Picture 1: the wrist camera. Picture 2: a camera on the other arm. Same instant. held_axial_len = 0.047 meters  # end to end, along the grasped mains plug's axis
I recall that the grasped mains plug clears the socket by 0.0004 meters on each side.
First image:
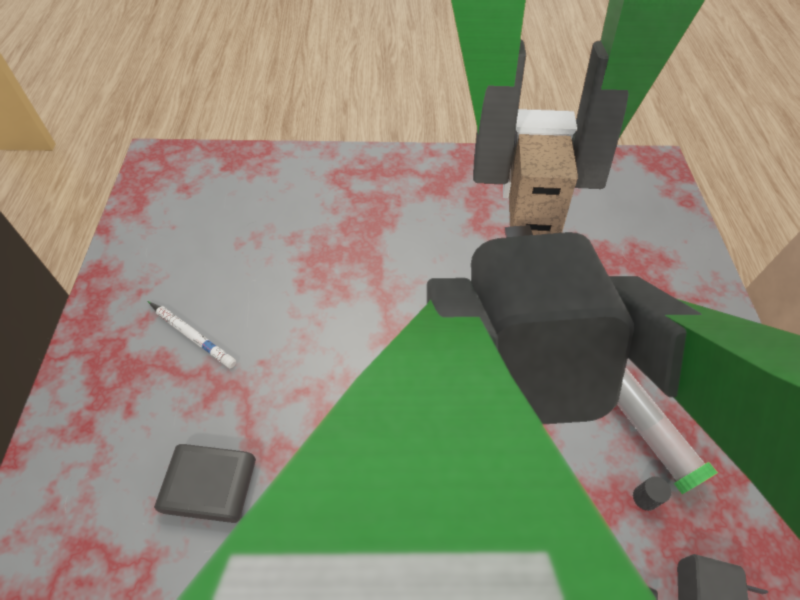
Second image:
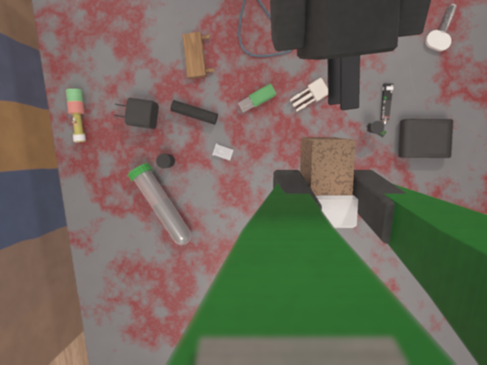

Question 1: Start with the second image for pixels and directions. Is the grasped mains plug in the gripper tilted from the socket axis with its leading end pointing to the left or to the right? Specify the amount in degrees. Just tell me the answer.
3.0 deg right
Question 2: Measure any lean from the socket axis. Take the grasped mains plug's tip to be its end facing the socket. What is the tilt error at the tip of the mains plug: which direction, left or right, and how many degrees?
Right, 3.0°
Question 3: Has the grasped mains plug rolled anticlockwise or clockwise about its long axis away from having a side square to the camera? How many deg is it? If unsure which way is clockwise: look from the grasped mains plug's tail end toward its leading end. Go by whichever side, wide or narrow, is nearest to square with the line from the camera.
21.2 deg anticlockwise
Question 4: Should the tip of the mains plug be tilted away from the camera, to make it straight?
No
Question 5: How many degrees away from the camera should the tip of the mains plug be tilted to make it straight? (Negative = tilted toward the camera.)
-13.3°
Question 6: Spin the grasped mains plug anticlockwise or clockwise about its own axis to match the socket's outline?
clockwise
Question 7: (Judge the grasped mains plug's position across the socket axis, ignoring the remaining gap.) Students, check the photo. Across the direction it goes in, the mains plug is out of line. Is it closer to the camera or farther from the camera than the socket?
Farther
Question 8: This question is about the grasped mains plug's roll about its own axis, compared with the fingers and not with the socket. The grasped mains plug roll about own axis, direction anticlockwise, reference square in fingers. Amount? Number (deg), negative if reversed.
5.1
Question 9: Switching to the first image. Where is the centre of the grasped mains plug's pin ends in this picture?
(515, 248)
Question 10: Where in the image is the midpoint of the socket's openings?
(542, 209)
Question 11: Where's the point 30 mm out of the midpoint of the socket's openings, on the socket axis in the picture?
(550, 293)
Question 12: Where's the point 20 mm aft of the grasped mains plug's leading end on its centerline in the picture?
(530, 294)
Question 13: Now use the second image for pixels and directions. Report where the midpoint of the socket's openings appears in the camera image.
(325, 138)
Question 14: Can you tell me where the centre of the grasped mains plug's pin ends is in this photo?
(342, 106)
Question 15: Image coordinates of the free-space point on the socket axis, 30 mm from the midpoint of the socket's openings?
(329, 50)
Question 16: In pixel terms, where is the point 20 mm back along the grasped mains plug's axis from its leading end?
(342, 48)
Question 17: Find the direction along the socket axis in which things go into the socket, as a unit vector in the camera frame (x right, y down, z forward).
[0.00, 0.99, 0.17]
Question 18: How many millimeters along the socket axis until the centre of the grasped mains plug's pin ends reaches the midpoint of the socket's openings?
11.4 mm
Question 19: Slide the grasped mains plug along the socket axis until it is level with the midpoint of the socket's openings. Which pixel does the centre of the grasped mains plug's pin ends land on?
(341, 137)
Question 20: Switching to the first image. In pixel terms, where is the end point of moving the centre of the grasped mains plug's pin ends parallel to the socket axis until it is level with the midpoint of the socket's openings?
(514, 220)
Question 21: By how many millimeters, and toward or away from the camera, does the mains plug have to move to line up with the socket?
2.6 mm toward the camera.
